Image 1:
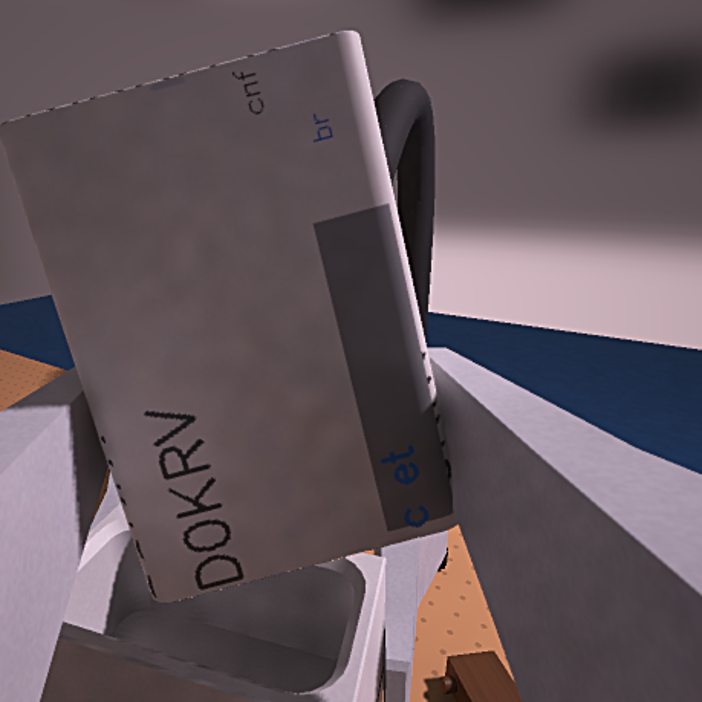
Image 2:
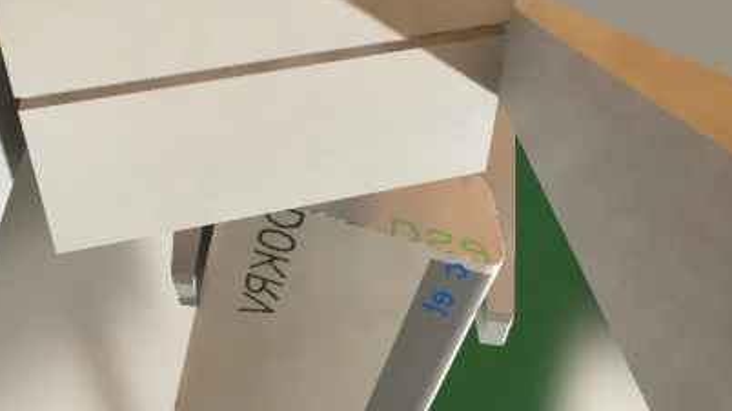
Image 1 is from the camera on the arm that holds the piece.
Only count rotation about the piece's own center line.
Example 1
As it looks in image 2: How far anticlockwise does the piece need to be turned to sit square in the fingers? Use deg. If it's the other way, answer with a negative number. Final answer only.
2

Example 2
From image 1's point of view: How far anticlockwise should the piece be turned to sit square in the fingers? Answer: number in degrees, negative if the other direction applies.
-2

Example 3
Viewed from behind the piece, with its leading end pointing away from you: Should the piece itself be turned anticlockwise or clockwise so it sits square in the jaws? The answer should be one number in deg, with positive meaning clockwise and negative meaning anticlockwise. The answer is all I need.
2
